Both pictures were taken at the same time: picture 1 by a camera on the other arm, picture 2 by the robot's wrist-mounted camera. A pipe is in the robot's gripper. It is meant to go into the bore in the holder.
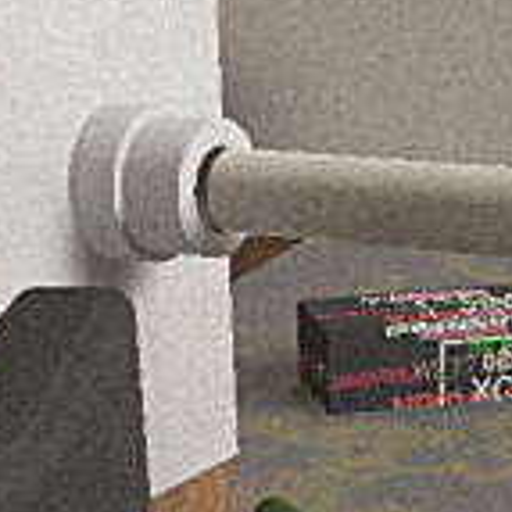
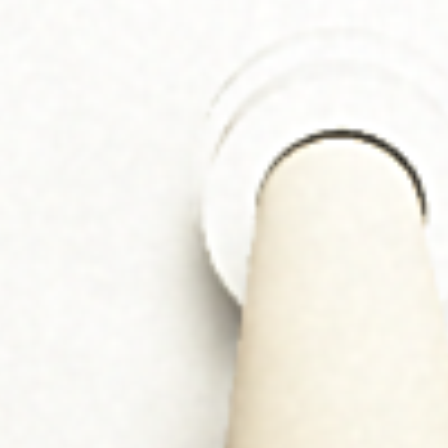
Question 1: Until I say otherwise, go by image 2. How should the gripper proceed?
It's lined up and straight, so push it straight in.
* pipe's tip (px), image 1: [231, 190]
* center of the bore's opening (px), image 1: [219, 188]
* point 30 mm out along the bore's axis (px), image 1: [354, 199]
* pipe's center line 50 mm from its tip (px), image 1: [464, 209]
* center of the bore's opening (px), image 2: [341, 213]
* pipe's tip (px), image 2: [338, 219]
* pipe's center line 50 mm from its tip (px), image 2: [343, 364]
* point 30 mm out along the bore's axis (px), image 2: [344, 288]
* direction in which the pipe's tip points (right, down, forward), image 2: [-0.04, -0.38, 0.92]
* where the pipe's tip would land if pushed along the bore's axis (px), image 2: [338, 213]
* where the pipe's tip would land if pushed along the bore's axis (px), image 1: [218, 189]
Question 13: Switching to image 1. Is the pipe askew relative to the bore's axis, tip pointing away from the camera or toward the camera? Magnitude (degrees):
0°
